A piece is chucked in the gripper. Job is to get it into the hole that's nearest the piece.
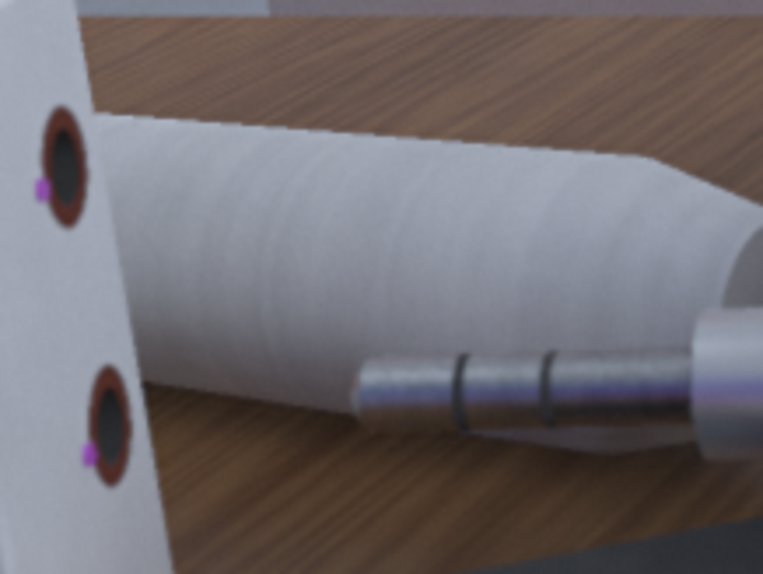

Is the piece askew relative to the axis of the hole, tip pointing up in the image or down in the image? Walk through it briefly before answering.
Tip at (361, 395)
30 mm back along its center line: (708, 384)
If it were straight, that would be at (712, 367)
The difference has a component of 17.1 px down in the image
At about 12.33 px/mm, that's 17.1 / 12.33 = 1.4 mm
Its tail end leans asin(1.4 / 30) = 3° that way, so its tip points up in the image
Final answer: Up

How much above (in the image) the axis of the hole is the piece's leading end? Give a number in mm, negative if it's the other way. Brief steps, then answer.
Tip at (361, 395), hole at (110, 425)
Gap along the axis ≈ 22.2 mm
Pushed straight in, it lands at (108, 415)
Its miss has a component of 11.0 px up in the image
Scale that way ≈ 11.93 px/mm
Offset = 11.0 / 11.93 = 0.9 mm
Final answer: 0.9
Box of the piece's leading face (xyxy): [352, 368, 370, 421]
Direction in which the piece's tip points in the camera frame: [-0.98, 0.07, 0.20]
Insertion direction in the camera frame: [-0.99, 0.10, 0.11]
